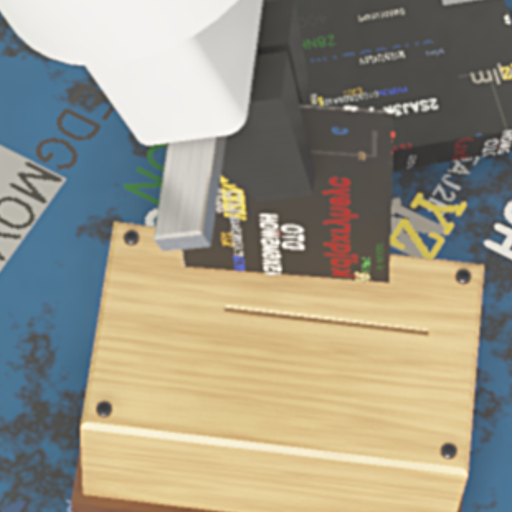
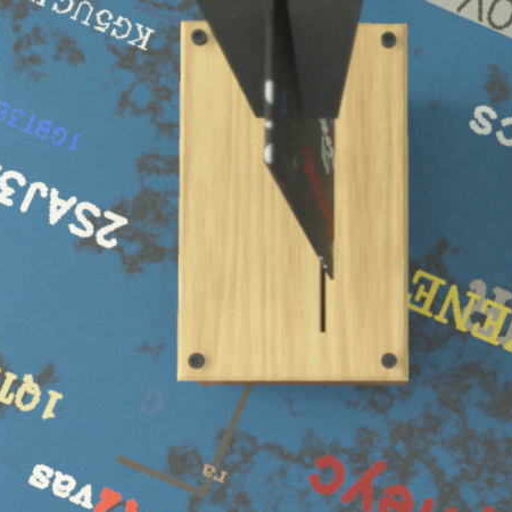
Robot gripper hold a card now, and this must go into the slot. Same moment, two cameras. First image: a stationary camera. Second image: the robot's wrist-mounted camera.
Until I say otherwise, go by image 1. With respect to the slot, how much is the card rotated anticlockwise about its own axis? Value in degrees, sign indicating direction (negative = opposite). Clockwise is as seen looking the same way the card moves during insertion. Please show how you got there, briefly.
Across its tip, its midline runs from [189, 266] to [384, 281]
Matched to the slot, that would run from [189, 266] to [384, 281]
So it's rolled about 0°
Answer: 0
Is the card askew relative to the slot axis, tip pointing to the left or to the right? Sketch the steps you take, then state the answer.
Tip at [286, 274]
30 mm back along its center line: [282, 219]
If it were straight, that would be at [293, 213]
The difference has a component of 9.5 px to the left
At about 4.0 px/mm, that's 9.5 / 4.0 = 2.4 mm
Its top leans asin(2.4 / 30) = 5° that way, so its tip points to the right
Answer: right
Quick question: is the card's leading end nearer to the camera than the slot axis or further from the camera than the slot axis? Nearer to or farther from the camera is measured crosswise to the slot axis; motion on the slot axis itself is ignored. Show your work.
Tip at [286, 274], slot at [326, 320]
Gap along the axis ≈ 16.3 mm
Pushed straight in, it lands at [282, 304]
Its miss has a component of 9.8 px further from the camera
Scale that way ≈ 3.25 px/mm
Offset = 9.8 / 3.25 = 3.0 mm
Answer: further
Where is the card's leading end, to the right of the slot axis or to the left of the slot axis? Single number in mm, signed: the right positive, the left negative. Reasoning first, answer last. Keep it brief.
Tip at [286, 274], slot at [326, 320]
Gap along the axis ≈ 16.3 mm
Pushed straight in, it lands at [282, 304]
Its miss has a component of 45.6 px to the left
Scale that way ≈ 3.75 px/mm
Offset = 45.6 / 3.75 = 12.2 mm
Answer: -12.2
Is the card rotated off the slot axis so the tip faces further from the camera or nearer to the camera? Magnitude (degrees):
further, 4°
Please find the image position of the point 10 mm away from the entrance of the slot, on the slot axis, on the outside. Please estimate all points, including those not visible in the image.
[329, 302]
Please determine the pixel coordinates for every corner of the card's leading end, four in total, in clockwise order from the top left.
[189, 264], [384, 280], [383, 283], [189, 267]
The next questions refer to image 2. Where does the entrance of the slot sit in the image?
[323, 234]
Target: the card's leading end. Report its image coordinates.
[332, 176]
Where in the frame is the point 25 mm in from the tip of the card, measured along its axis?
[321, 139]
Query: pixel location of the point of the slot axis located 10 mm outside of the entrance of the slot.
[321, 227]
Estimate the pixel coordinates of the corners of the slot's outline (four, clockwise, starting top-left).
[320, 139], [326, 139], [325, 329], [320, 329]
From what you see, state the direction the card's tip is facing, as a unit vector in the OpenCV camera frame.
[0.04, 0.12, 0.99]
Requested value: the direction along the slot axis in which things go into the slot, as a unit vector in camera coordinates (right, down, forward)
[-0.03, 0.04, 1.00]
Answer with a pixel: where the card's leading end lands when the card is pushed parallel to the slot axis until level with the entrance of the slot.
[334, 191]
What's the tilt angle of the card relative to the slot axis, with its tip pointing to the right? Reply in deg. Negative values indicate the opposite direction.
4
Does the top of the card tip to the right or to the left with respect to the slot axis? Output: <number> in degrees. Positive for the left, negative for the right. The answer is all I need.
4
